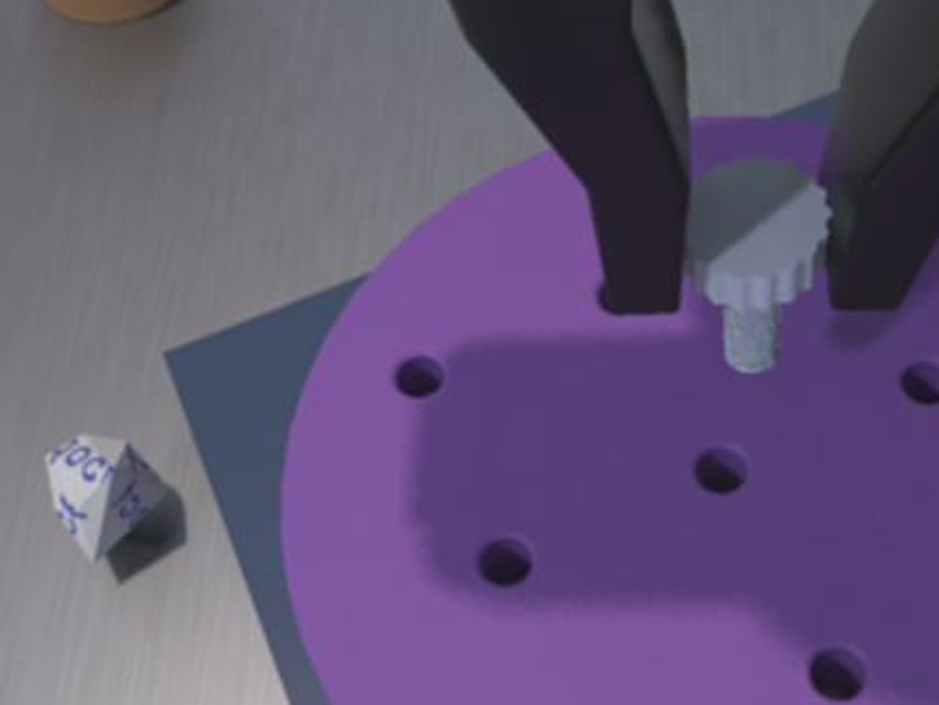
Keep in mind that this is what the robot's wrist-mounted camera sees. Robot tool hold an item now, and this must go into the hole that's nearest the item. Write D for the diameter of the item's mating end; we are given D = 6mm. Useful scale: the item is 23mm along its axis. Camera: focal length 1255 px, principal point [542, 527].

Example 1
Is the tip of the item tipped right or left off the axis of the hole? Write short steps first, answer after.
Tip at [751, 351]
20 mm back along its center line: [752, 237]
If it were straight, that would be at [770, 236]
The difference has a component of 17.1 px left
At about 10.5 px/mm, that's 17.1 / 10.5 = 1.6 mm
Its upper end leans asin(1.6 / 20) = 5° that way, so its tip points right
Answer: right

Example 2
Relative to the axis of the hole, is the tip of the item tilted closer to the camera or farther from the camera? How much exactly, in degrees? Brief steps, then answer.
If it were straight, the item would be seen about 33° from end-on
It's seen about 33° from end-on
Its upper end leans 33 - 33 = 0°
Answer: 0°

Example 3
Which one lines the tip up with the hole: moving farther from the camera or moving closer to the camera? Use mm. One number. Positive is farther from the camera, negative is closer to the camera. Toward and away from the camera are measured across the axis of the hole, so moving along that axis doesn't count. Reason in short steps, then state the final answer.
Tip at [751, 351], hole at [721, 468]
Gap along the axis ≈ 15.9 mm
Pushed straight in, it lands at [740, 423]
Its miss has a component of 47.3 px farther from the camera
Scale that way ≈ 7.25 px/mm
Offset = 47.3 / 7.25 = 6.5 mm
Answer: -6.5
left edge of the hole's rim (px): [695, 464]
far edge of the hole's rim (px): [725, 445]
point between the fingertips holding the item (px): [750, 239]
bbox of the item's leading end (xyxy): [725, 329, 778, 373]
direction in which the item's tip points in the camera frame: [0.14, 0.42, 0.90]
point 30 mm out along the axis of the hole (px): [742, 325]
